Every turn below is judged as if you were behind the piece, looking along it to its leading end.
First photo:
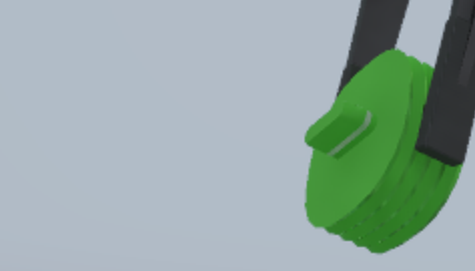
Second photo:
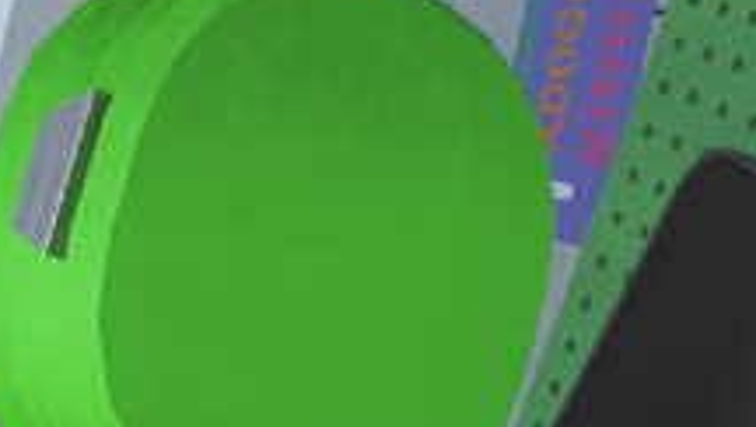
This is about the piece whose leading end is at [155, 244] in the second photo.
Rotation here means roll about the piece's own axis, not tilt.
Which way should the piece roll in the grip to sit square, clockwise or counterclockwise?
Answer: Counterclockwise
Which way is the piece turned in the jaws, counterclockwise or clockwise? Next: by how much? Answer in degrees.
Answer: 17° clockwise
